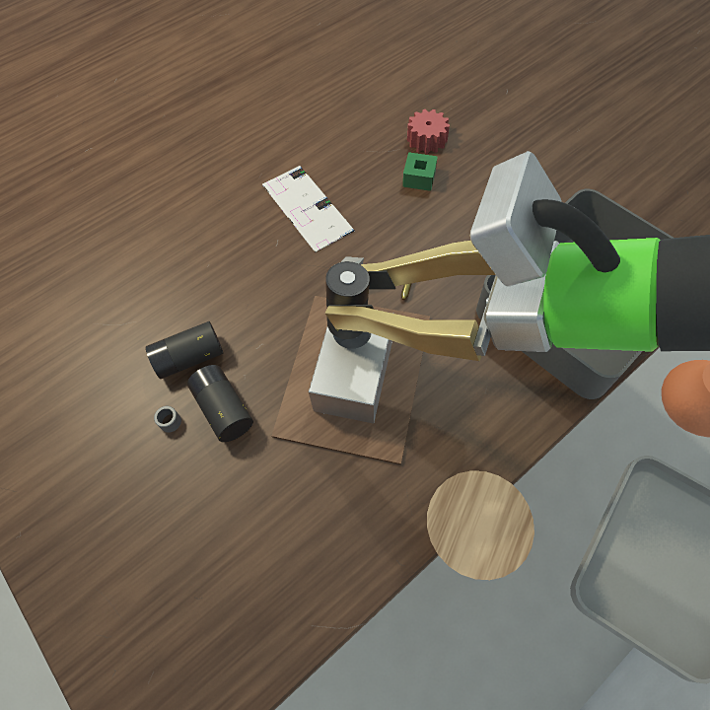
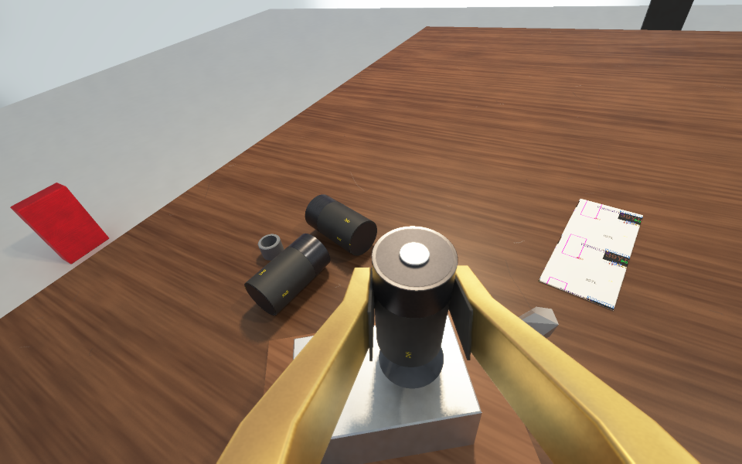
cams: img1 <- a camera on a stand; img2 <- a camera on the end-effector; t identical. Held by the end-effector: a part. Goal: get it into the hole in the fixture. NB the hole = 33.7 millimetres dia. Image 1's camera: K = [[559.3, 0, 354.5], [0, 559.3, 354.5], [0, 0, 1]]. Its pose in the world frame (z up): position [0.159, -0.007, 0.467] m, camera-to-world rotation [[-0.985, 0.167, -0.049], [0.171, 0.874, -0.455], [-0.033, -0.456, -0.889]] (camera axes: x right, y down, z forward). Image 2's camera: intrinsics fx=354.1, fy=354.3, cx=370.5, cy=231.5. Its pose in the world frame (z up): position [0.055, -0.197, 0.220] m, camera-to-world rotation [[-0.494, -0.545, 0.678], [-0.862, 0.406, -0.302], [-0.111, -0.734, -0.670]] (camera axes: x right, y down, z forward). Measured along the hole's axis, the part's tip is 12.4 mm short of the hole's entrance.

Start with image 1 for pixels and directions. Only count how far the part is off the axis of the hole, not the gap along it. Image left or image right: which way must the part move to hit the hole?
Image right

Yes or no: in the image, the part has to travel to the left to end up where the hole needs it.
No

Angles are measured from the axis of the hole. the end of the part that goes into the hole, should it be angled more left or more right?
right

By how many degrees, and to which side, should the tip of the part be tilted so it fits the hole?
4° to the right

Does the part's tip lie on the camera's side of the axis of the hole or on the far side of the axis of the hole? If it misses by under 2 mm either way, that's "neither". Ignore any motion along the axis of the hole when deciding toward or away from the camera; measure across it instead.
neither

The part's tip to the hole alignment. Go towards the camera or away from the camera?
Towards

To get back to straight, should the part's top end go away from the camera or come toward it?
Toward

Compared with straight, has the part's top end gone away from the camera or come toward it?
Away
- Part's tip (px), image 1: (346, 323)
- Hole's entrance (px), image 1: (352, 331)
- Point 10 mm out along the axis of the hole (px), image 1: (351, 325)
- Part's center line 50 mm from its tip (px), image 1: (347, 287)
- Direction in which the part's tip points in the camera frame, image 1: [-0.02, 0.50, 0.86]
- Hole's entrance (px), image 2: (411, 356)
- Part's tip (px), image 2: (409, 335)
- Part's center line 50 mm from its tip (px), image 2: (413, 273)
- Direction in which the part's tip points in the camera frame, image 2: [0.04, 0.71, 0.70]
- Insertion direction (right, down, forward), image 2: [0.11, 0.73, 0.67]
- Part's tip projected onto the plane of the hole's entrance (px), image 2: (409, 348)
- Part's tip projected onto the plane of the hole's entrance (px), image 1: (347, 330)
